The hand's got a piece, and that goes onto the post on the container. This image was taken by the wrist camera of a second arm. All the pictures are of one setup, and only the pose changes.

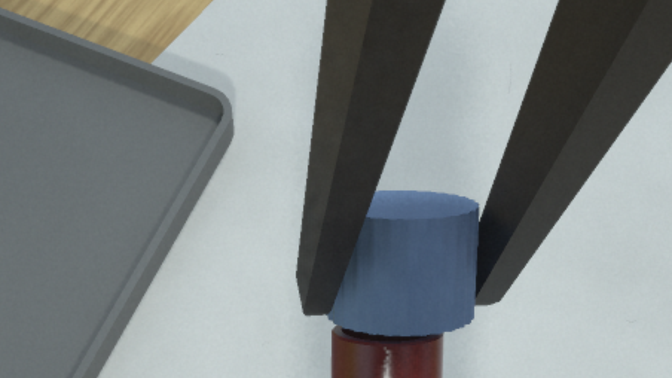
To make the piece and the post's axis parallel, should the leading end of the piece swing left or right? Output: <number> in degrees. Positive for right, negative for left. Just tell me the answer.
0

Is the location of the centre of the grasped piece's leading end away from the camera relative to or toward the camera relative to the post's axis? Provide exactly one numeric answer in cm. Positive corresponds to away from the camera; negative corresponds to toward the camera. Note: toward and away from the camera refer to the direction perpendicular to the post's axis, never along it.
0.2

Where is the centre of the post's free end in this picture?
(387, 329)

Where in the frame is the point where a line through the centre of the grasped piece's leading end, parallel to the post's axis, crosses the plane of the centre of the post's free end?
(399, 326)

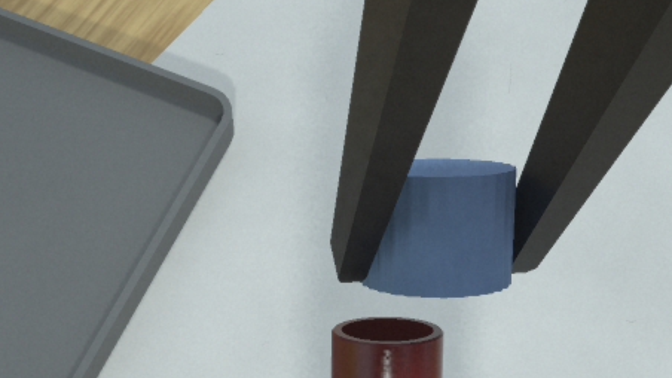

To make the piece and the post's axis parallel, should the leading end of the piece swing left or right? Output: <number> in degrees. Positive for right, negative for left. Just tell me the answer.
0

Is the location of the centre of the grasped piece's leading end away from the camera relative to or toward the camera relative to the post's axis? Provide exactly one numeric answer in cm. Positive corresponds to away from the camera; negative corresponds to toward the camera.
0.1

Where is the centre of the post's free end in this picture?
(387, 329)

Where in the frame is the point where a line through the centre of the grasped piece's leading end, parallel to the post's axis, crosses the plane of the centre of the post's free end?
(433, 328)

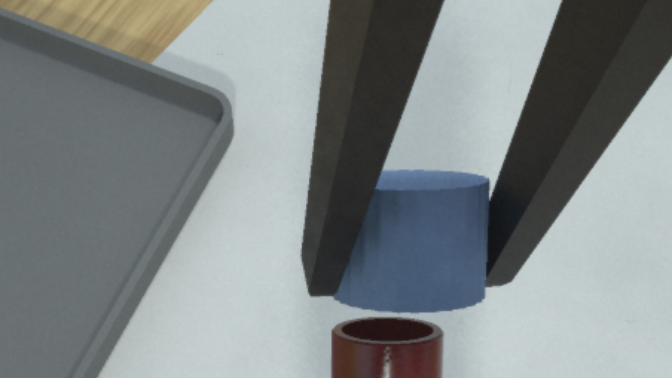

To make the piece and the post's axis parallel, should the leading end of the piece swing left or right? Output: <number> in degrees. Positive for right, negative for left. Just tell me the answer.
0

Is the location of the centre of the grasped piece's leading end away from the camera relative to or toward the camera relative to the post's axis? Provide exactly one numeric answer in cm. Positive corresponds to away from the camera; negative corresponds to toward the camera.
-0.3

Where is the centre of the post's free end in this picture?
(387, 329)

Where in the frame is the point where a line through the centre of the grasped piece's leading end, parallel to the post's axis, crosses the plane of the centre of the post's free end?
(406, 334)

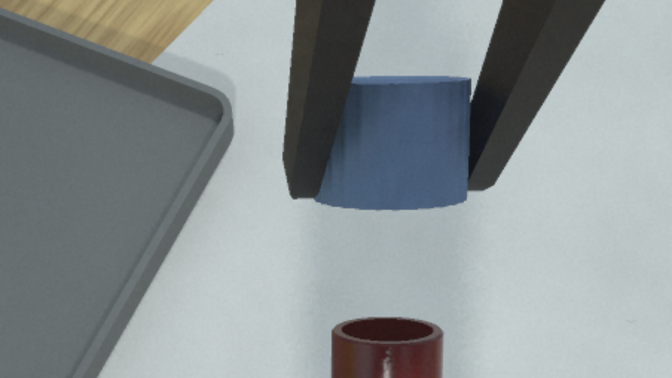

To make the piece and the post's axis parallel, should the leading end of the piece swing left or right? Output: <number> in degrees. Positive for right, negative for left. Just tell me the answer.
0

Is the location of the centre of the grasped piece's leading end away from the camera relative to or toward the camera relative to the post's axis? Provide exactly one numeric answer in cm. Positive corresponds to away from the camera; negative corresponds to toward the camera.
0.0

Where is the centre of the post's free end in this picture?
(387, 329)

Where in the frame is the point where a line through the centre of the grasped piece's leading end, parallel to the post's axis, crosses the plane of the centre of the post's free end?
(387, 329)

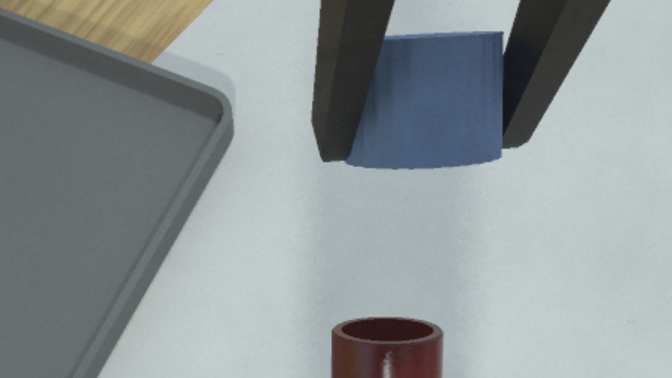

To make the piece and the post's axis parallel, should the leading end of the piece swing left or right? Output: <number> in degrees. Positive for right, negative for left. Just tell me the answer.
-2

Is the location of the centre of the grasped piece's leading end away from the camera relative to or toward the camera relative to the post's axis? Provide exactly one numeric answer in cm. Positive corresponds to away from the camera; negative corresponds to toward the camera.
-0.2

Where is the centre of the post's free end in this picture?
(387, 329)

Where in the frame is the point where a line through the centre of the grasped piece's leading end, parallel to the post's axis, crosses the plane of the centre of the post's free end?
(417, 333)

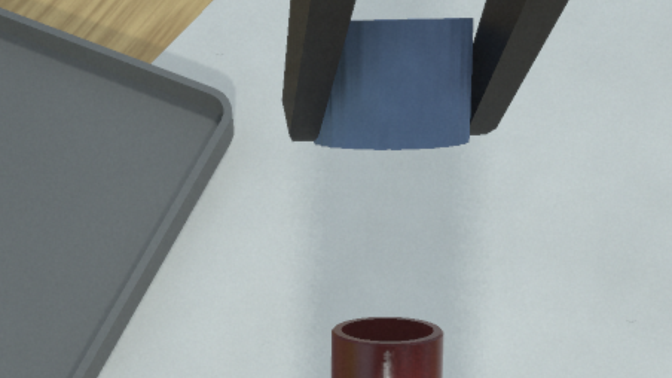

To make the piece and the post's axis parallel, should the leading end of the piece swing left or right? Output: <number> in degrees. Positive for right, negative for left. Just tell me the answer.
0

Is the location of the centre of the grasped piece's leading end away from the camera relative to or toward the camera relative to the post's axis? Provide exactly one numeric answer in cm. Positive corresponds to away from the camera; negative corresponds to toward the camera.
0.0

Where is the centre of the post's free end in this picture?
(387, 329)

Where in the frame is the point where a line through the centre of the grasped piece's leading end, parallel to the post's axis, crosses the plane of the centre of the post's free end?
(387, 329)

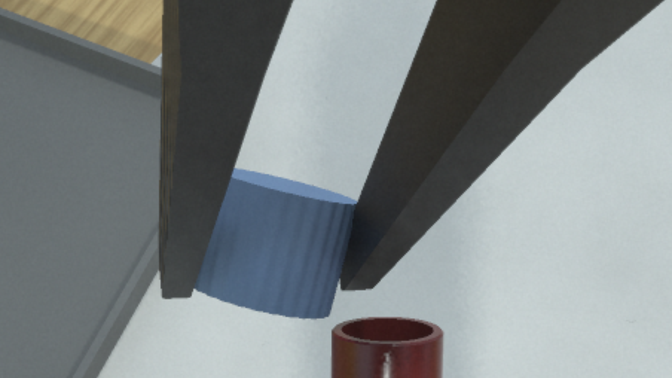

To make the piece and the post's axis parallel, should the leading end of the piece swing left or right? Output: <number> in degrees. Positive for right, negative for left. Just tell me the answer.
14

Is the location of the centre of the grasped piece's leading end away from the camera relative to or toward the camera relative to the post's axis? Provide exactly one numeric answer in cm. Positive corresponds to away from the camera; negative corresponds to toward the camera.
-0.2

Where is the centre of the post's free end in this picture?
(387, 329)

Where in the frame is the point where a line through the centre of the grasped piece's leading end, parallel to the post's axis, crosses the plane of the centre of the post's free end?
(257, 334)

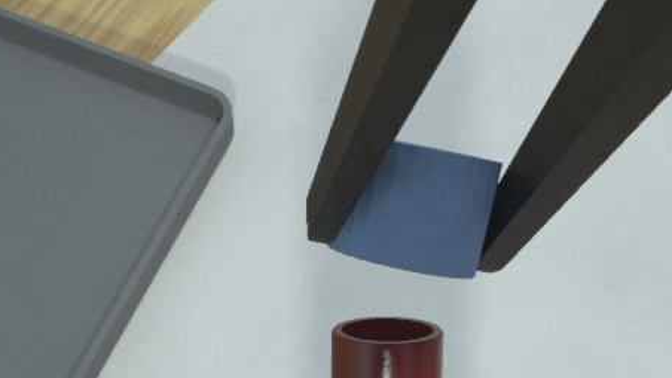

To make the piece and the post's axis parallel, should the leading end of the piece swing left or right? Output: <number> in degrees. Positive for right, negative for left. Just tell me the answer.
12

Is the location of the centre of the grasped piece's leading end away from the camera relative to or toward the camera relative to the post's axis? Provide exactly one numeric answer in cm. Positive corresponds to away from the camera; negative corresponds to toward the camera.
0.0

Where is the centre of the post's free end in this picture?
(387, 329)

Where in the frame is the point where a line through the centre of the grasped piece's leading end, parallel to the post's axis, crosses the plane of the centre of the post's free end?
(399, 328)
